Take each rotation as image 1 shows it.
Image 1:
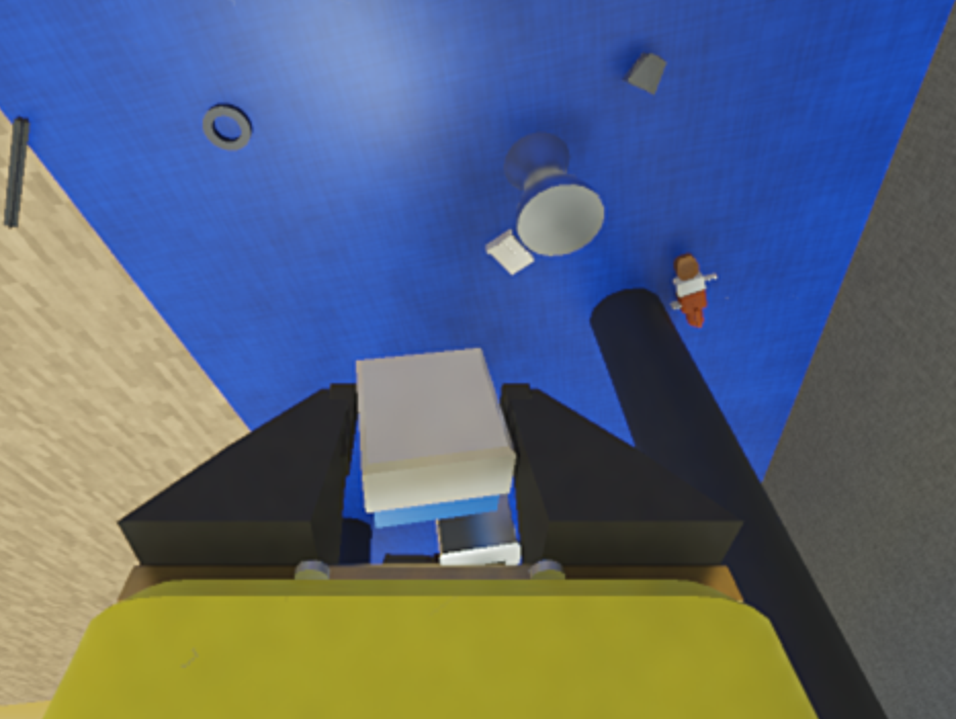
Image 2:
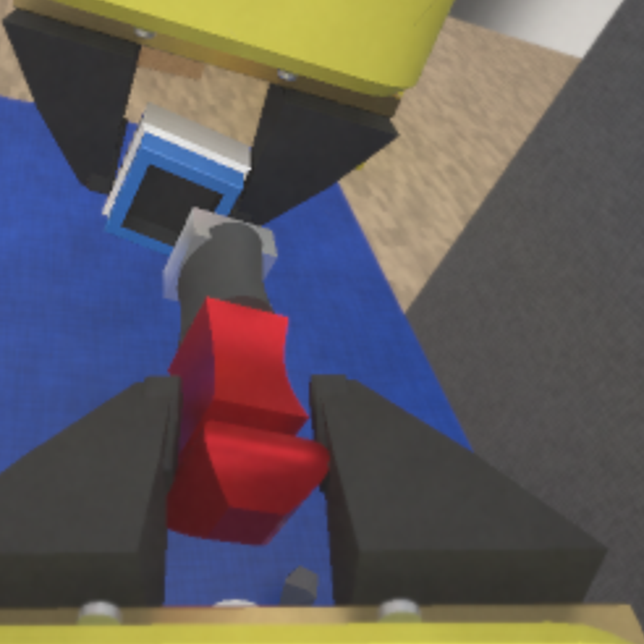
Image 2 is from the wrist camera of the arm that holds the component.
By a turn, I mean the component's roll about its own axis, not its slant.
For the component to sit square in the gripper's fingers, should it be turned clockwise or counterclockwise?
clockwise

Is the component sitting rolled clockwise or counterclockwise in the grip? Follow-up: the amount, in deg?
counterclockwise, 24°
